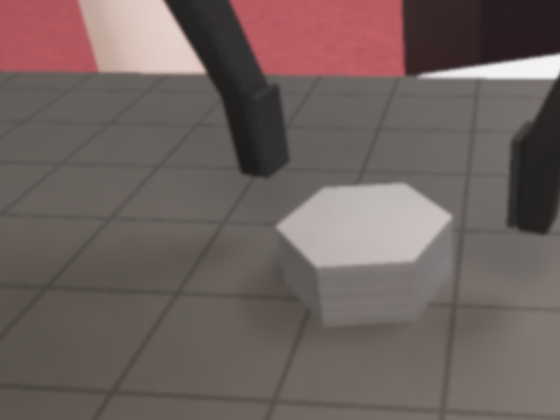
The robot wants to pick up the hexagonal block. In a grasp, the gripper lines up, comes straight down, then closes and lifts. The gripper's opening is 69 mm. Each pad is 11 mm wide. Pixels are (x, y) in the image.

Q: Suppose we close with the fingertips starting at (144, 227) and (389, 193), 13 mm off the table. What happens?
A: A finger hits the hexagonal block on the way in.
